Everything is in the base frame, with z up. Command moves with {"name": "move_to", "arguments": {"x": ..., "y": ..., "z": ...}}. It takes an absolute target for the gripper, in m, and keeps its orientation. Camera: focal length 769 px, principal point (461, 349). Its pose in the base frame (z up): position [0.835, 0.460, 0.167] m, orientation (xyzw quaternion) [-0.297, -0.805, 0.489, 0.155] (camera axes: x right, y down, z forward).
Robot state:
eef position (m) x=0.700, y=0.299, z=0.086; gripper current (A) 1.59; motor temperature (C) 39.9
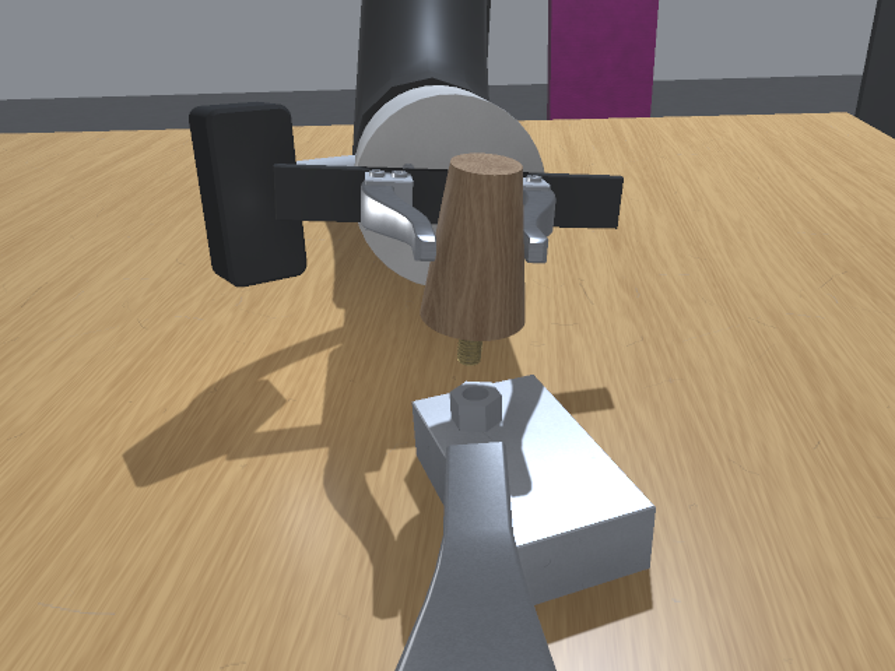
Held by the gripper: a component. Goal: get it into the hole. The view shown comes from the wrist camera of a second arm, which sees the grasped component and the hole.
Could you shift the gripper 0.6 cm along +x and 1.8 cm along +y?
{"name": "move_to", "arguments": {"x": 0.706, "y": 0.317, "z": 0.086}}

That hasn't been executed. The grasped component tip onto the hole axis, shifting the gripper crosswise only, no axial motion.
{"name": "move_to", "arguments": {"x": 0.703, "y": 0.305, "z": 0.086}}
